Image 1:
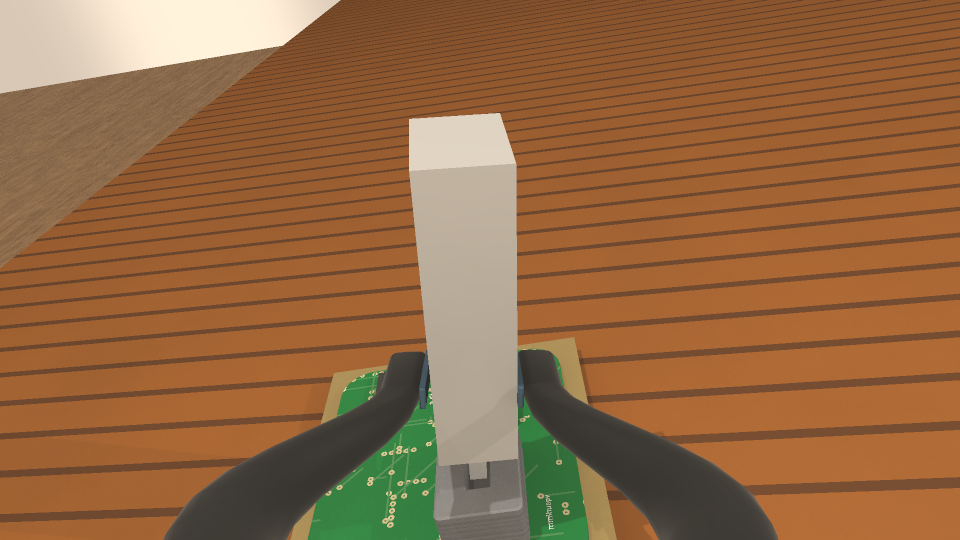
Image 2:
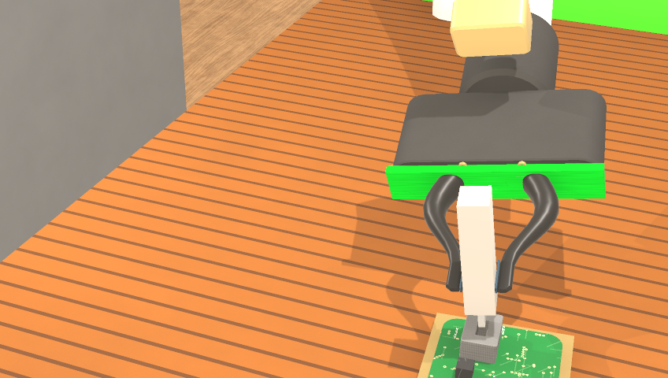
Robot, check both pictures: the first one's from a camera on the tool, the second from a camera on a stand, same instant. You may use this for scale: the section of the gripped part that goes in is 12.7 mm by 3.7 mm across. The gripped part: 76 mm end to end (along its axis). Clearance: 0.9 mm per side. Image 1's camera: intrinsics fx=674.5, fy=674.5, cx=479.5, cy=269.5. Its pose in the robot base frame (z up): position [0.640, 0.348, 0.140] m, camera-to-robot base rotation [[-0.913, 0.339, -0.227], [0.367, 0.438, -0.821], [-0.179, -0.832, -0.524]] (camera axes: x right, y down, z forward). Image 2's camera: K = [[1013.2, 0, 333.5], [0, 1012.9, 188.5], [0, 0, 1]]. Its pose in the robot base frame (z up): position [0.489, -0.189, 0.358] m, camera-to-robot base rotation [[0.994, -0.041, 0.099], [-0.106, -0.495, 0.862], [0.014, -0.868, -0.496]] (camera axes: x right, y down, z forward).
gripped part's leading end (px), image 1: (476, 457)
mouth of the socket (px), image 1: (477, 462)
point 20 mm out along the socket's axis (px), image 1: (460, 399)
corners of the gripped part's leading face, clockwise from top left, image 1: (466, 438), (481, 437), (486, 478), (470, 479)
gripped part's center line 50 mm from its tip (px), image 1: (465, 273)
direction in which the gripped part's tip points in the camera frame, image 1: [0.04, 0.84, 0.55]
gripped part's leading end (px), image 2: (482, 320)
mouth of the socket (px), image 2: (482, 327)
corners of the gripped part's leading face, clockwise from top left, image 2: (480, 314), (486, 314), (485, 327), (478, 327)
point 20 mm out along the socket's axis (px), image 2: (485, 297)
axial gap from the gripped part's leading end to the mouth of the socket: 3.3 mm
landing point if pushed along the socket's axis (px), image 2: (482, 325)
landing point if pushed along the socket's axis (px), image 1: (478, 467)
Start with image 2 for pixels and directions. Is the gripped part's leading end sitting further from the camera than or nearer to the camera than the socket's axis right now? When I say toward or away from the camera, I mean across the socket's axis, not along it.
further
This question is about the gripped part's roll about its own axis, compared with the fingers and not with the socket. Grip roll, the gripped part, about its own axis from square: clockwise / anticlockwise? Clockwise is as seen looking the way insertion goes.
anticlockwise
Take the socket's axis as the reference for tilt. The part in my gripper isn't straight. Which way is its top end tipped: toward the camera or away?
Away from the camera.
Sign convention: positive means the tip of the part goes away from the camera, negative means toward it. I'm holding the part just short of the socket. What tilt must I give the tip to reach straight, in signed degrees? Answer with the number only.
2
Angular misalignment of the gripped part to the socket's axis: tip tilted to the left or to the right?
right
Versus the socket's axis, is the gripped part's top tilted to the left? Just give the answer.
yes
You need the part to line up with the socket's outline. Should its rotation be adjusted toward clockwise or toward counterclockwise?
It should be adjusted toward clockwise.
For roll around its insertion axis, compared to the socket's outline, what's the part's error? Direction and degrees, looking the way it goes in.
Counterclockwise 4°
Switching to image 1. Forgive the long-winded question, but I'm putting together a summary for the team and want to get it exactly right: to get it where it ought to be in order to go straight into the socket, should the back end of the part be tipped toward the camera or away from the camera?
Away
